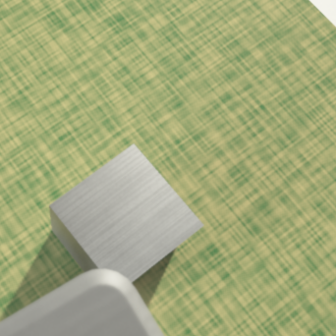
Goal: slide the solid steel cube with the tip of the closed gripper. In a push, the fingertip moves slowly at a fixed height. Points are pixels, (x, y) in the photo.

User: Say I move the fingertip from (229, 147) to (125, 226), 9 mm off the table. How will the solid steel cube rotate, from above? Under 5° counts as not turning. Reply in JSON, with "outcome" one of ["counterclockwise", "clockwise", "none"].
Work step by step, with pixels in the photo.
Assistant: In the photo, it goes mostly left.
The center of mass is at (119, 228). Projected to the push's height, it's at (116, 233).
The push's line passes through the center of mass.
Pushing left, through the center of mass, slides it with almost no turn.
Answer: {"outcome": "none"}
